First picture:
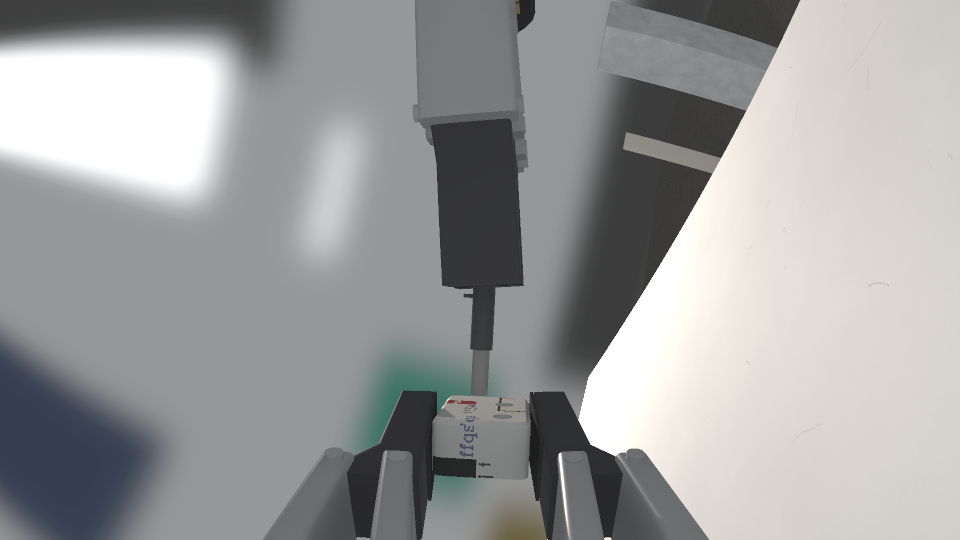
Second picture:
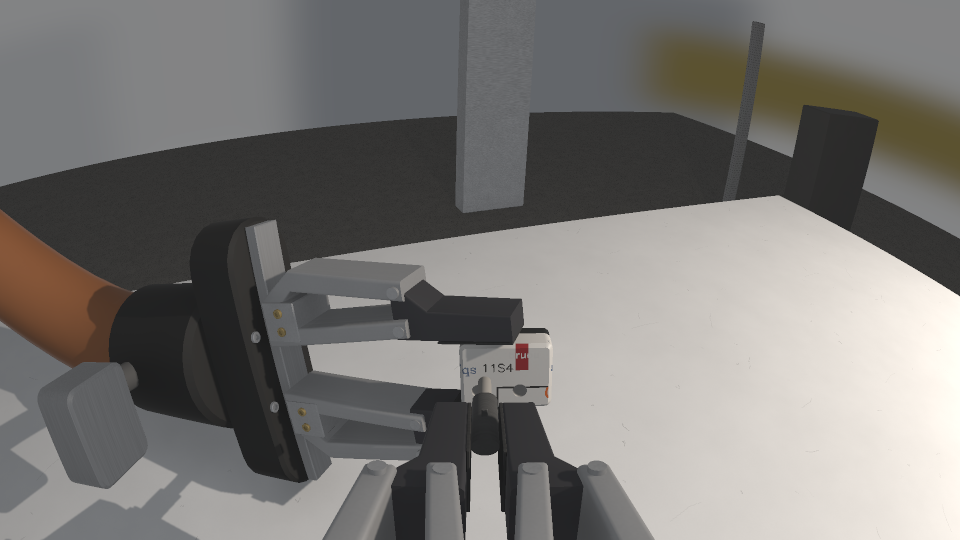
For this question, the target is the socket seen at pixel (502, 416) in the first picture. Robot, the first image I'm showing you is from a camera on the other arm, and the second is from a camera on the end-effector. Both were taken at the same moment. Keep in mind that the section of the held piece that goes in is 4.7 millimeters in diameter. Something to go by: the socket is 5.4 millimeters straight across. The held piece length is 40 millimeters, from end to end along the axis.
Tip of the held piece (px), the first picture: (478, 394)
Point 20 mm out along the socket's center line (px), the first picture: (505, 345)
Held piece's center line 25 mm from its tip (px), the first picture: (483, 305)
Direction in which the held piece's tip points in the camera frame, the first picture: [-0.05, 1.00, -0.04]
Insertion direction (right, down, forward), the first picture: [-0.03, 1.00, -0.02]
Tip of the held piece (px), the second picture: (484, 381)
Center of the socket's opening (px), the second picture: (478, 391)
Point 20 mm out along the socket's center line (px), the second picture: (477, 419)
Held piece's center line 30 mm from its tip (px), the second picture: (485, 428)
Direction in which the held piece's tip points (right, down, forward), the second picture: [0.00, -0.30, 0.95]
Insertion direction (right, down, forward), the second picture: [0.02, -0.28, 0.96]
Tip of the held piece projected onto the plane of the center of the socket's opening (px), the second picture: (484, 374)
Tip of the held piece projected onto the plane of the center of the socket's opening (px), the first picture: (478, 413)
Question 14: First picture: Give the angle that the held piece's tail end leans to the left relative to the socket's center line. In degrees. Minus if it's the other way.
-1
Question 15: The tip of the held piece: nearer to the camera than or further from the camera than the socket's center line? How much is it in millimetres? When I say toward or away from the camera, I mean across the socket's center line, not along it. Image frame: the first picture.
Further, 2.7 mm
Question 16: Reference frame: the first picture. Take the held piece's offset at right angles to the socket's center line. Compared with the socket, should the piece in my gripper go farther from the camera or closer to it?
It should go closer to the camera.
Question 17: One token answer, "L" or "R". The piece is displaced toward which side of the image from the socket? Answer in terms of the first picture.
L
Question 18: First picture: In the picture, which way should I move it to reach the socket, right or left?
right
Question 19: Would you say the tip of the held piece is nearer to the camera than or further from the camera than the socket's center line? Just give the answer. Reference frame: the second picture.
Nearer
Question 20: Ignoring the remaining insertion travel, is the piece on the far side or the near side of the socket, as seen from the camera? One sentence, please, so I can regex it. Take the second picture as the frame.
It is on the near side.
